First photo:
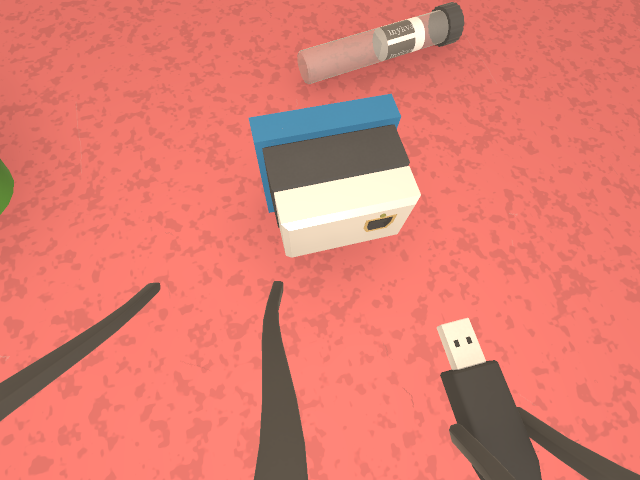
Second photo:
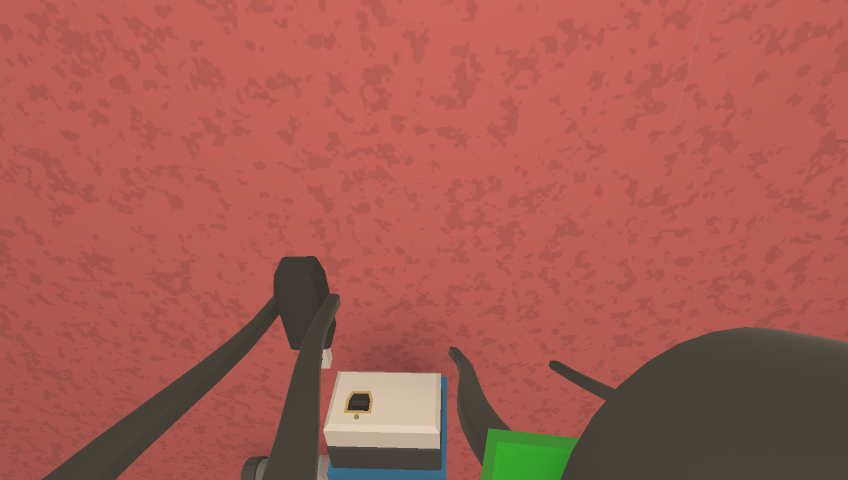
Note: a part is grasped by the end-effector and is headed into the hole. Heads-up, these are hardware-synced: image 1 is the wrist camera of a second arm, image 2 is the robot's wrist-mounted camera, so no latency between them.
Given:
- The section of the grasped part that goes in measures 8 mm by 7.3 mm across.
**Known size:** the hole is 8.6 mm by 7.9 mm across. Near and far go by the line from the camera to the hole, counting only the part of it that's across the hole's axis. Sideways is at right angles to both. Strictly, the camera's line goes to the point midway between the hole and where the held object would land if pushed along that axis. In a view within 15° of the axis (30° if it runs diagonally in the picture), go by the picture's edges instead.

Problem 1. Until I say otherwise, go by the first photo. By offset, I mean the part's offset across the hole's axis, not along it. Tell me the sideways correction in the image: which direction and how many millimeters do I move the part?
Left, 10.1 mm
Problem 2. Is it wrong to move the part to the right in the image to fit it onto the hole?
Yes
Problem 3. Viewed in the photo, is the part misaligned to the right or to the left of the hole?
Right
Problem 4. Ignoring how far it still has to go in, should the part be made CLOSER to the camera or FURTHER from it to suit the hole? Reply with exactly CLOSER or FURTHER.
FURTHER
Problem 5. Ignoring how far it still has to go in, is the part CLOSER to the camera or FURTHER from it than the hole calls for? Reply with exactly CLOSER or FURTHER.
CLOSER
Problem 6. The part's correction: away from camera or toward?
Away from the camera.
